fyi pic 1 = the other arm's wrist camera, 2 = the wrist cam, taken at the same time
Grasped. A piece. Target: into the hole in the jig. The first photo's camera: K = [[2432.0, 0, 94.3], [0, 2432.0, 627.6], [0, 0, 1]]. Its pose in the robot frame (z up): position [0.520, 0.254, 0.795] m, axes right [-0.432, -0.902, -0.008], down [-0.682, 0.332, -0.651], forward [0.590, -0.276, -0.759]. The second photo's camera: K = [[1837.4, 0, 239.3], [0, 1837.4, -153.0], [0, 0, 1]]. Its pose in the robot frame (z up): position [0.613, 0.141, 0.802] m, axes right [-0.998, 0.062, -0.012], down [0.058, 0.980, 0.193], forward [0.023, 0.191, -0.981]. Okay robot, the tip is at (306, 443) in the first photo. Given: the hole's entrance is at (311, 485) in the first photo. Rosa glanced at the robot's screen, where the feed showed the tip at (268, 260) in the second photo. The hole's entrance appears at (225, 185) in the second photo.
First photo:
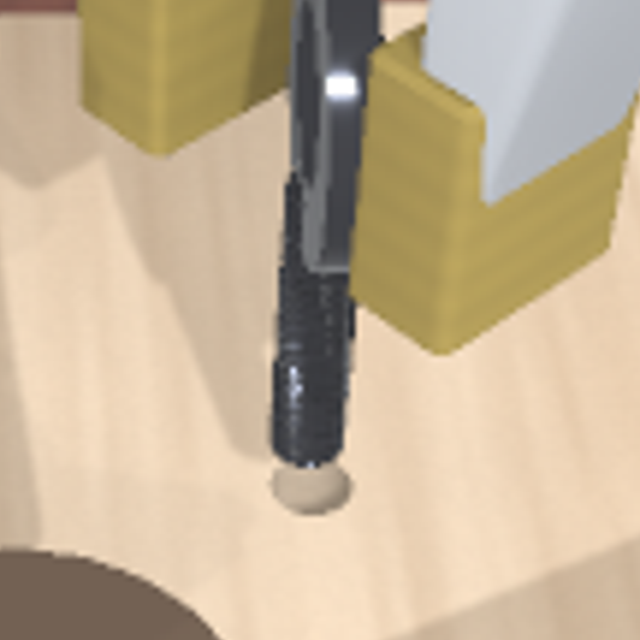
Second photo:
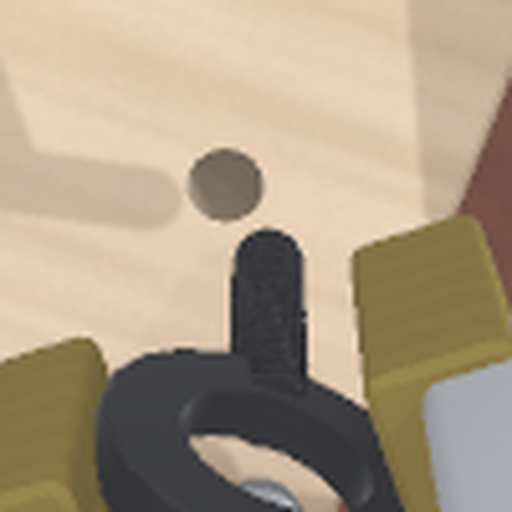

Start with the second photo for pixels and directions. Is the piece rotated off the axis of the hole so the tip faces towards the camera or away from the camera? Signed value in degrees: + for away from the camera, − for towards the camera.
0

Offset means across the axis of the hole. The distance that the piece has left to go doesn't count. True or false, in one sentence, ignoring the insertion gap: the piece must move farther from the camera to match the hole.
False, it must not move farther from the camera.

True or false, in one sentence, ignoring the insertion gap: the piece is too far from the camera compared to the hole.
True, it is too far from the camera.

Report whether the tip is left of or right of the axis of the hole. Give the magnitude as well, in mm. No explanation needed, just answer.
Right, 3 mm

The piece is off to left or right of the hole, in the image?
Right
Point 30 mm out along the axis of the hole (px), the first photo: (341, 134)
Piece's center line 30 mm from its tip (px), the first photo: (336, 62)
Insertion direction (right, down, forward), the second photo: [0.01, -0.19, 0.98]
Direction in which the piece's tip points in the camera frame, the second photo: [0.02, -0.19, 0.98]
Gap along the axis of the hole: 8 mm
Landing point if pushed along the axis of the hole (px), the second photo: (267, 216)
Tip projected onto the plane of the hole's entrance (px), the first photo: (299, 525)

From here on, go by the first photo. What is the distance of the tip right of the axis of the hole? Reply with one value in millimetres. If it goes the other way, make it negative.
-1

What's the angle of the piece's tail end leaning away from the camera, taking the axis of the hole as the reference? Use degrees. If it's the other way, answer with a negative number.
0
